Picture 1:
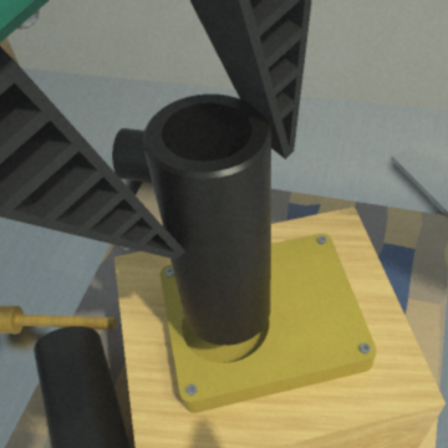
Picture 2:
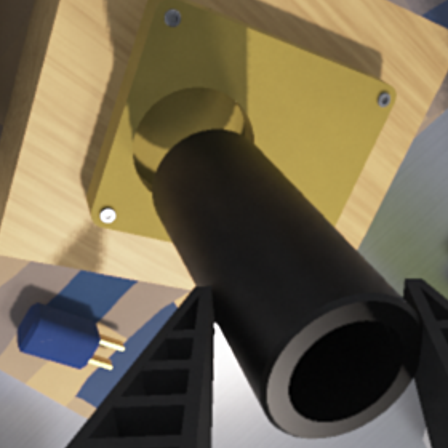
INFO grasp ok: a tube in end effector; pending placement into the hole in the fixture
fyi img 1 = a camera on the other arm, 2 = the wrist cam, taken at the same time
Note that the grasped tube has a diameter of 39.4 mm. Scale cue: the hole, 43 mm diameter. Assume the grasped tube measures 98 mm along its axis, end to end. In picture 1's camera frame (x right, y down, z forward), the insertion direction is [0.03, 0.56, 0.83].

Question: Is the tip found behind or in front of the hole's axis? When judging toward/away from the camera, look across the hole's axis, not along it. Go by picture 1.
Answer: in front
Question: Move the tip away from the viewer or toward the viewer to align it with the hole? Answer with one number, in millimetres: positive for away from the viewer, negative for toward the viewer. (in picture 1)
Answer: 4.5
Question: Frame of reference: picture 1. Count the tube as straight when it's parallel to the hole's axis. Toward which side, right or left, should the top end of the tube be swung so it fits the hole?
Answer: left
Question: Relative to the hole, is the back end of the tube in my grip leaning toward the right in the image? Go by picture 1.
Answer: Yes
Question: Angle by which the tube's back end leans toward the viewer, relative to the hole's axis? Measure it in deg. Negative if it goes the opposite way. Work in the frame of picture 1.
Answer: 0
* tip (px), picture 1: [227, 307]
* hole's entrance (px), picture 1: [225, 323]
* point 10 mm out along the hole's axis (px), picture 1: [223, 312]
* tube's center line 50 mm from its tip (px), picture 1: [219, 234]
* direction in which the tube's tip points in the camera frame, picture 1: [0.01, 0.57, 0.82]
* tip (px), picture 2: [211, 187]
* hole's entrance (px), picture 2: [195, 149]
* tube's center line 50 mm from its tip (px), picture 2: [267, 264]
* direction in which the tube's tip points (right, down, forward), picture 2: [-0.37, -0.52, 0.77]
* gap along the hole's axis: 20.6 mm
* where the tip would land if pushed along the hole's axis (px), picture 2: [196, 163]
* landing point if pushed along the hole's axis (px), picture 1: [231, 330]
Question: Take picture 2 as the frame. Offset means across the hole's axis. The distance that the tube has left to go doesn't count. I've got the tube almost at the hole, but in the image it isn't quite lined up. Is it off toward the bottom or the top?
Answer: bottom
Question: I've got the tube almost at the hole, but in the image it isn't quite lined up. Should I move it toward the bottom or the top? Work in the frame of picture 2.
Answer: top
